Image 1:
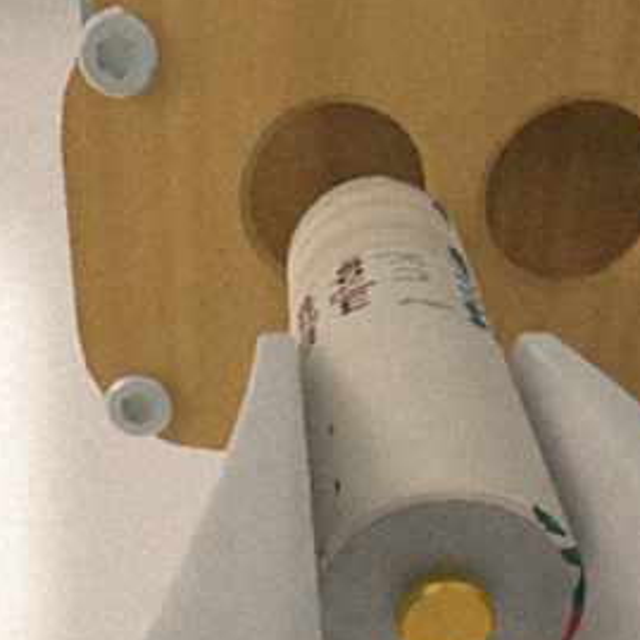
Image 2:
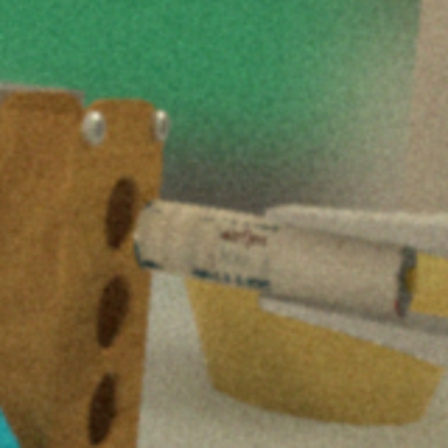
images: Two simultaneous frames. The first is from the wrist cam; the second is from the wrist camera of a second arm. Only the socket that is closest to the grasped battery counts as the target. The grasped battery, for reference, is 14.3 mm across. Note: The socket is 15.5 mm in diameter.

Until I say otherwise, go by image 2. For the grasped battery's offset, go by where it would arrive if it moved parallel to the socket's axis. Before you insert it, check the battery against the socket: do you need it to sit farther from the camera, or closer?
Farther
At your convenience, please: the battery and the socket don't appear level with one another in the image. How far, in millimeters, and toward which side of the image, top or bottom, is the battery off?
Toward the bottom, 3.2 mm
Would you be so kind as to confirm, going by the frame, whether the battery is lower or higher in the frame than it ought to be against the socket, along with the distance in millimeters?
Lower, 3.2 mm
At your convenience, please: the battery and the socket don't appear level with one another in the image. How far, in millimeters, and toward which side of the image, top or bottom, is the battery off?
Toward the bottom, 3.2 mm
